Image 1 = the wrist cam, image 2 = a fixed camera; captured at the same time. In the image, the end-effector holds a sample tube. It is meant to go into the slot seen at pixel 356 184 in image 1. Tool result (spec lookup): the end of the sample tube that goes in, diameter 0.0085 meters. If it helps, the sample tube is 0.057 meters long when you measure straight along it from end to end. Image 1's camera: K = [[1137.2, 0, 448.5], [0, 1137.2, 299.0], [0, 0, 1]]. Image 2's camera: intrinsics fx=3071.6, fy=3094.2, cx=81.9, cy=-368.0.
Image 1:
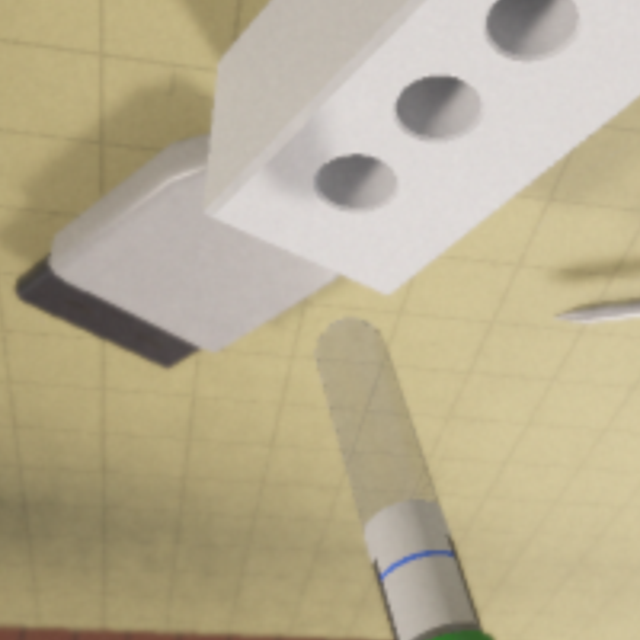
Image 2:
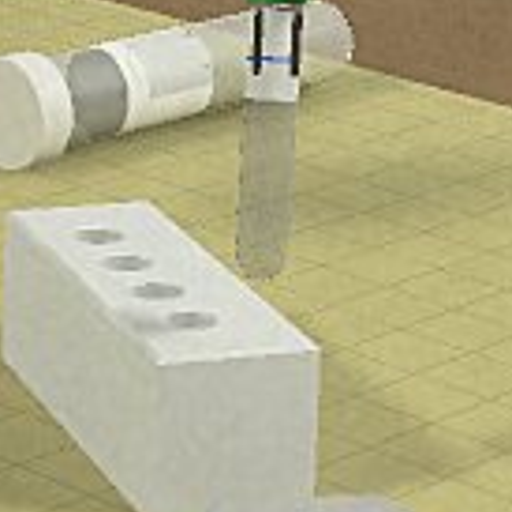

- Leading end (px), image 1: (343, 328)
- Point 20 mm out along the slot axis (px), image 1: (357, 326)
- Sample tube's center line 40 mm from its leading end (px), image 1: (436, 627)
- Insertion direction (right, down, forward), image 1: [-0.05, -0.80, 0.59]
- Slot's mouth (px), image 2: (187, 319)
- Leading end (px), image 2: (259, 279)
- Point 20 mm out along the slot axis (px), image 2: (192, 198)
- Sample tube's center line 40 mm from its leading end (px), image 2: (275, 23)
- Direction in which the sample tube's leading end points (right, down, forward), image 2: [-0.07, 0.99, -0.14]
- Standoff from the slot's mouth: 10.3 mm
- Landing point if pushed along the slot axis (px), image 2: (257, 341)
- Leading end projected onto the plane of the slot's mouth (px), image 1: (344, 261)
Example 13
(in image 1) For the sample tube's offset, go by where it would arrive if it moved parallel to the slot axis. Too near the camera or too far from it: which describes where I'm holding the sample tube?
Too far from it.
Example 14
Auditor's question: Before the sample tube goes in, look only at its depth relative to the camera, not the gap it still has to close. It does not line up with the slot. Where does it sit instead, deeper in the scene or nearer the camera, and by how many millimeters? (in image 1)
Deeper in the scene, 14.3 mm
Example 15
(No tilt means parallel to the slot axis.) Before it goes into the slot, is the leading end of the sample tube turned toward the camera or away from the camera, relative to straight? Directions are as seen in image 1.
away
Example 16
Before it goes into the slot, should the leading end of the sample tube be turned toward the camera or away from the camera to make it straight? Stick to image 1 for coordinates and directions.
toward
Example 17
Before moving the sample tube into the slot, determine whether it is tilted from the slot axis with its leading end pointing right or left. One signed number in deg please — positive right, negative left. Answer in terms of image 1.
-13
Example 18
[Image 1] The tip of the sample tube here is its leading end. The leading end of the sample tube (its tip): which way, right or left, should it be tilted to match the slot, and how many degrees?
Right, 13°
